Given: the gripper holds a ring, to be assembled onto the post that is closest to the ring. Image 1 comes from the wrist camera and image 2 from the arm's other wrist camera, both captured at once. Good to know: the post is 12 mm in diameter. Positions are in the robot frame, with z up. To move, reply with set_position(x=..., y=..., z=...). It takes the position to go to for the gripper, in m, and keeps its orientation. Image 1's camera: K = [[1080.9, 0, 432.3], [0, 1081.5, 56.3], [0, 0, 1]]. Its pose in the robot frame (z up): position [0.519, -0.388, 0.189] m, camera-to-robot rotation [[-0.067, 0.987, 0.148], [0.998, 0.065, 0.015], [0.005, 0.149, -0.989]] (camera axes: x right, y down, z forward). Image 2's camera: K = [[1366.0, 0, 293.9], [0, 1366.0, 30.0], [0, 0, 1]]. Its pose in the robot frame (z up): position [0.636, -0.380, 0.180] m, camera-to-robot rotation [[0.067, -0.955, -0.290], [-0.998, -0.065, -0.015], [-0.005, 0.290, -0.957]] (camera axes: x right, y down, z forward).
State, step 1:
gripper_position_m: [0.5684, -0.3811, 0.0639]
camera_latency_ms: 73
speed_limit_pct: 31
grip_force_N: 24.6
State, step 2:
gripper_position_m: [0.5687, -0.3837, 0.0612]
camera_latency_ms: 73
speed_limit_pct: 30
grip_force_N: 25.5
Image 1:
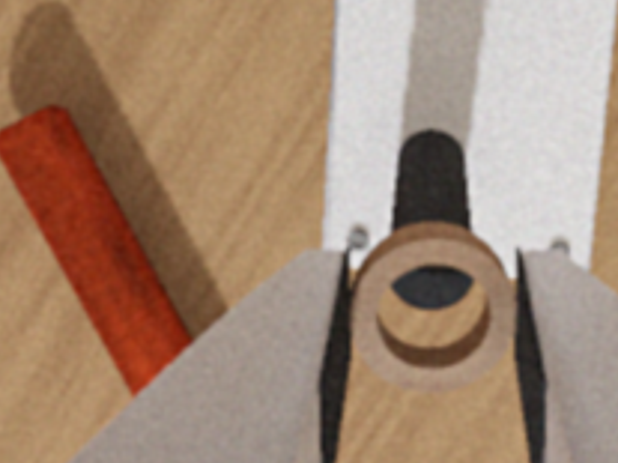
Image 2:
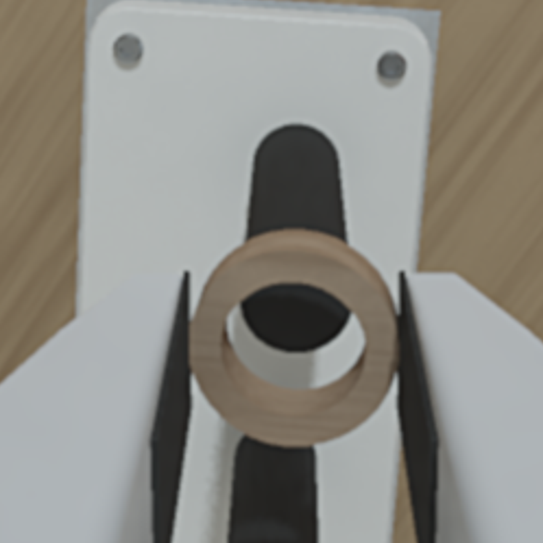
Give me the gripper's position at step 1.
[0.5684, -0.3811, 0.0639]

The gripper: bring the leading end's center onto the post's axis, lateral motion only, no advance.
set_position(x=0.5681, y=-0.3837, z=0.0612)
